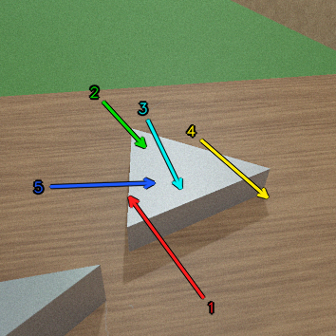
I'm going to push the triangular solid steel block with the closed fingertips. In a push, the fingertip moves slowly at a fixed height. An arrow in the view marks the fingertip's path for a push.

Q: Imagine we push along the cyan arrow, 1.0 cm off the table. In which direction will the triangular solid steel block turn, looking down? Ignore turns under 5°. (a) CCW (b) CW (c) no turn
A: a
